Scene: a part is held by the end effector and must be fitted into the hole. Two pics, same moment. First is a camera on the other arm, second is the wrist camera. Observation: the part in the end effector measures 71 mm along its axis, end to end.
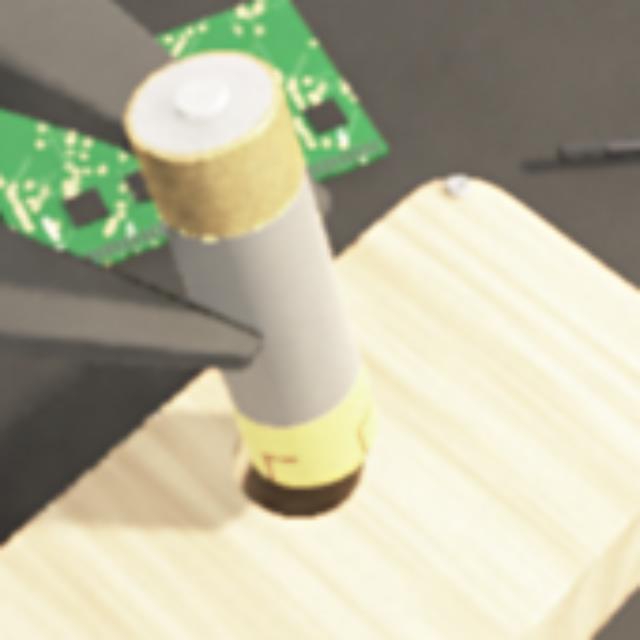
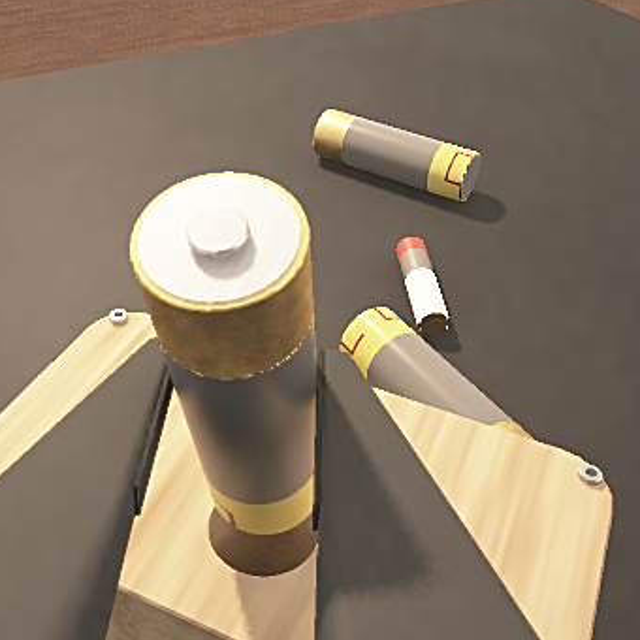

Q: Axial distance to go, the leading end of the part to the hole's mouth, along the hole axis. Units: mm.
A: 11.1 mm

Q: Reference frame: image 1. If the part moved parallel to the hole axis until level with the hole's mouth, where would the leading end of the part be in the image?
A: (312, 466)

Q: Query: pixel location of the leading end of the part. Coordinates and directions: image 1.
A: (313, 432)

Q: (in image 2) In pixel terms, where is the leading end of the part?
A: (266, 480)

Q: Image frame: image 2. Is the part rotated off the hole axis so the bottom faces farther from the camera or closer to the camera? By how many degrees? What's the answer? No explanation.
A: Farther, 16°

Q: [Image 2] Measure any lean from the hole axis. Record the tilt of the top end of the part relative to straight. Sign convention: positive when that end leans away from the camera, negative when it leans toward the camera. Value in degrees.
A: -16°

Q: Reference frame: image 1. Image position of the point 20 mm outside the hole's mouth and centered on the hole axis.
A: (300, 397)

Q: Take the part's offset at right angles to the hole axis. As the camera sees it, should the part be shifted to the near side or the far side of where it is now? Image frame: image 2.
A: the near side

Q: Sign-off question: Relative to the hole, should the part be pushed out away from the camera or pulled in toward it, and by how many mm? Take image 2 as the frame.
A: In toward the camera, 2.3 mm

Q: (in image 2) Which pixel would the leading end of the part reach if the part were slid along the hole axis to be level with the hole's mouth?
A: (265, 516)

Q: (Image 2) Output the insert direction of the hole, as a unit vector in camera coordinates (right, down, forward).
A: [-0.01, 0.78, 0.63]

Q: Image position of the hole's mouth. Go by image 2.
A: (263, 526)

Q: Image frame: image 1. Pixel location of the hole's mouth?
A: (299, 460)

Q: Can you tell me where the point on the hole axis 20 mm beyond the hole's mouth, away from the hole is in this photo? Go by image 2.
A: (264, 458)

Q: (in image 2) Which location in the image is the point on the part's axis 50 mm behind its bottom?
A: (237, 331)

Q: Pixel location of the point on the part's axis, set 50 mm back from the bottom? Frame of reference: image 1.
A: (237, 209)
